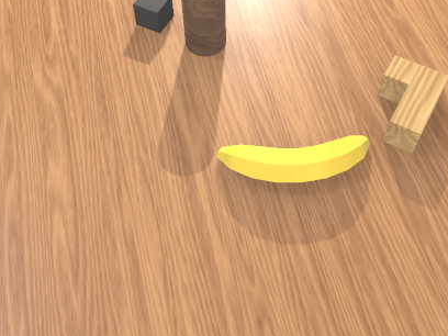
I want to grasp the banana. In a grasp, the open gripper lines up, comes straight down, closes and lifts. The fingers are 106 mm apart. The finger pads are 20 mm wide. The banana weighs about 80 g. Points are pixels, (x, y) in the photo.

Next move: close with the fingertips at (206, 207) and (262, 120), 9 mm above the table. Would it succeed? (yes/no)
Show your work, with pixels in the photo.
Way in: clear.
The fingers overlap it by 18 mm from their tips.
Width at the pads: 30 mm
Once gripped, the pads press on it about 10° from head-on.
Weight: about 80 g
Center of mass: (297, 160), 53 mm horizontally from the middle of where it's gripped
The pads can hold that.
Answer: yes
